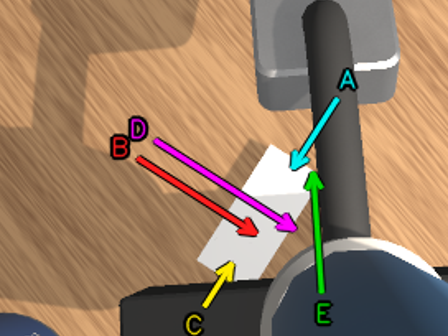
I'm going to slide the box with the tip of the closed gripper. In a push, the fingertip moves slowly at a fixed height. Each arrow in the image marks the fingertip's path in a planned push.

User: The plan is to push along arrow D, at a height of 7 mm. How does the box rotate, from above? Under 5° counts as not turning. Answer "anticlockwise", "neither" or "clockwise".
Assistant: clockwise
